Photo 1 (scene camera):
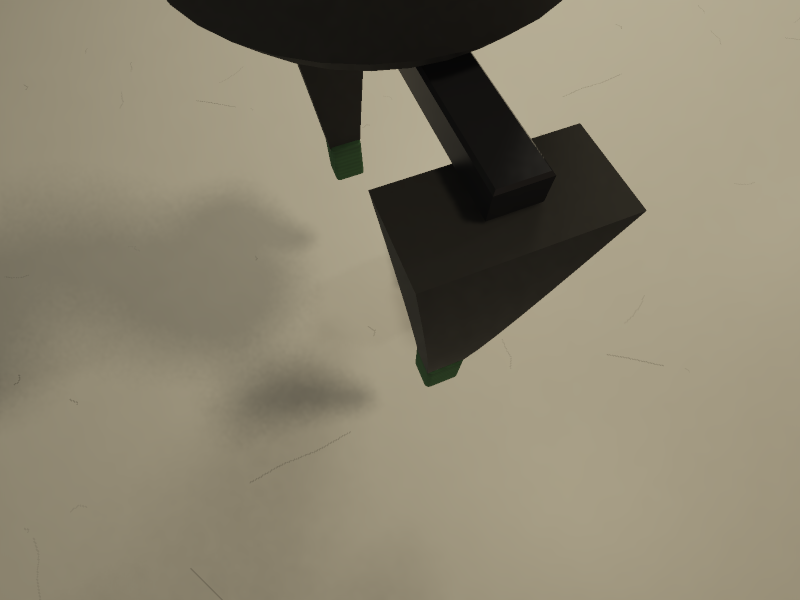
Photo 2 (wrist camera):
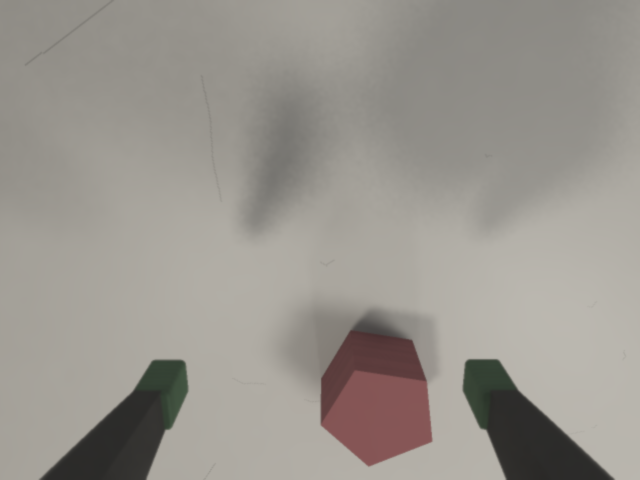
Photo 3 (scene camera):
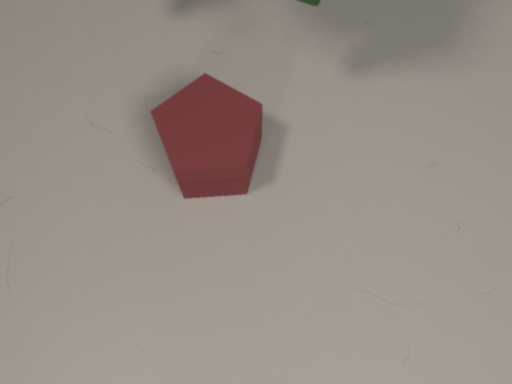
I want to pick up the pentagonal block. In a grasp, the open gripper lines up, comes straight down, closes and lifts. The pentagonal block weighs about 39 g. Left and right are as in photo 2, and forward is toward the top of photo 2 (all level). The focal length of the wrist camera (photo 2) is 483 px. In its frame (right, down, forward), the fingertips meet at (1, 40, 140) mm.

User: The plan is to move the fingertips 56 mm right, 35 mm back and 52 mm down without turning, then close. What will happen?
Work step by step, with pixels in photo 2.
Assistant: Open fingertips: (363, 380) and (556, 379)
Their height above the table: 18 mm
Way in: a finger hits the pentagonal block at (343, 388).
Answer: A finger hits the pentagonal block on the way in.

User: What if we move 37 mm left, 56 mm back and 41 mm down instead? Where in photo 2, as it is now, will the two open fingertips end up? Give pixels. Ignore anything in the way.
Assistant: (135, 439) and (332, 439)

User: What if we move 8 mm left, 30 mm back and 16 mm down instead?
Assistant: (185, 427) and (420, 426)

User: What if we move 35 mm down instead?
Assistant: (214, 320) and (436, 319)
